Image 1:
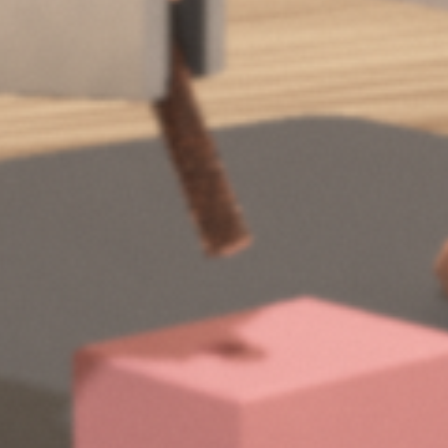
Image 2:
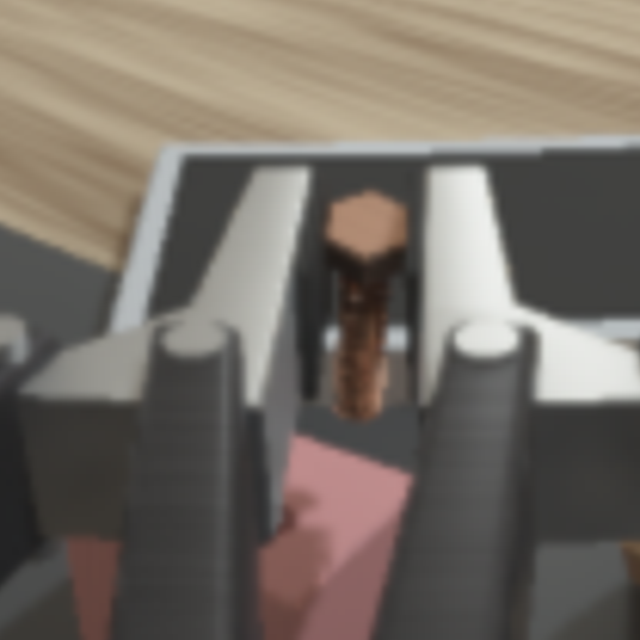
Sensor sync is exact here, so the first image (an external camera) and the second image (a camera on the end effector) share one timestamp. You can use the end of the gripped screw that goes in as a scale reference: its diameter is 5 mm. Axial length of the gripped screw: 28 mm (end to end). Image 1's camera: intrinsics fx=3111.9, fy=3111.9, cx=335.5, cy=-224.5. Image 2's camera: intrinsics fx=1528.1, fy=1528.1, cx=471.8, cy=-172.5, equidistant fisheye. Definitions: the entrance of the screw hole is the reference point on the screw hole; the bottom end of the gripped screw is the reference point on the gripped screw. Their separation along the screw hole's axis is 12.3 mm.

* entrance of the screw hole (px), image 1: (219, 349)
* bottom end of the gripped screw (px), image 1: (228, 248)
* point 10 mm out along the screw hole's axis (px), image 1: (218, 248)
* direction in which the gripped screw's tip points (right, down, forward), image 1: [0.35, 0.94, 0.03]
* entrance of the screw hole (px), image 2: (272, 519)
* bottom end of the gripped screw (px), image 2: (357, 404)
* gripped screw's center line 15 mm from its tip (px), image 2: (363, 314)
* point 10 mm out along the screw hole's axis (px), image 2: (266, 444)
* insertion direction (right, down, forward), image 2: [-0.01, 0.98, 0.21]
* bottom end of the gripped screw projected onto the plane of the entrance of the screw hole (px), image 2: (361, 496)
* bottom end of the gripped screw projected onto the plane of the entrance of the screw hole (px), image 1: (229, 375)

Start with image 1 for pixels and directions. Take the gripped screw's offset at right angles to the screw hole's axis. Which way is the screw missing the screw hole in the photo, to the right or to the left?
It's missing it to the right.

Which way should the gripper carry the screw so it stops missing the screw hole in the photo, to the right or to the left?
It should carry it to the left.

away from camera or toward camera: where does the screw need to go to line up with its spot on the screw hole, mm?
away from camera, 10.1 mm

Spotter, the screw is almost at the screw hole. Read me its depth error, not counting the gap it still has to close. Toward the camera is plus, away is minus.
+10.1 mm
